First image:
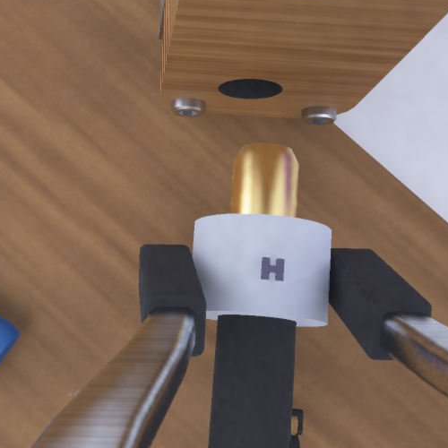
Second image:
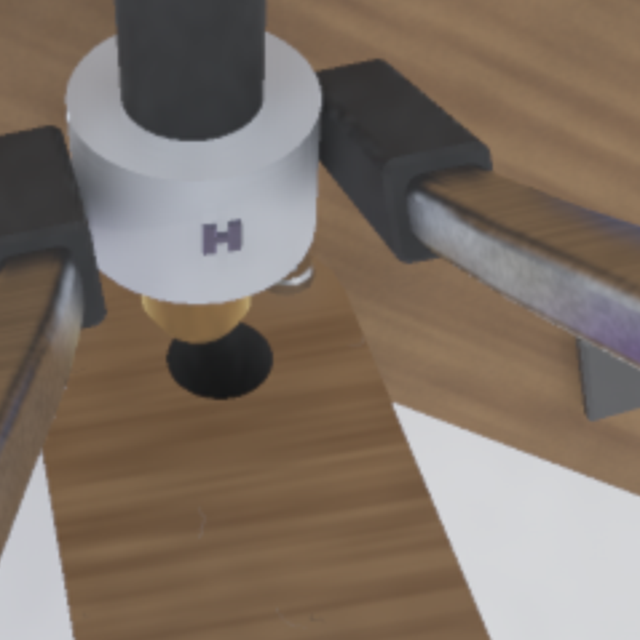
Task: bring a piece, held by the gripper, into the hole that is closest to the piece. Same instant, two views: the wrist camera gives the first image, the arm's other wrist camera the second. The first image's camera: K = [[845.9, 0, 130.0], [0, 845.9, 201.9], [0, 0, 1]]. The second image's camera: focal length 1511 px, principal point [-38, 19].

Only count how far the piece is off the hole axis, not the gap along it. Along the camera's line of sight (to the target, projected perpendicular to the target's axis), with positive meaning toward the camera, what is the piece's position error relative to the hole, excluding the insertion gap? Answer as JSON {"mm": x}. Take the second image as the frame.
{"mm": 3.7}

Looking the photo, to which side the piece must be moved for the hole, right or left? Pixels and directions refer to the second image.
Right

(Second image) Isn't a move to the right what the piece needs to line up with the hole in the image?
Yes

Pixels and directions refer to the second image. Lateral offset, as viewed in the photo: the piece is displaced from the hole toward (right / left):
Left

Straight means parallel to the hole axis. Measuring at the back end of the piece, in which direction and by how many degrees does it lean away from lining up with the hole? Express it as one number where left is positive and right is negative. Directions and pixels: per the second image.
-2°
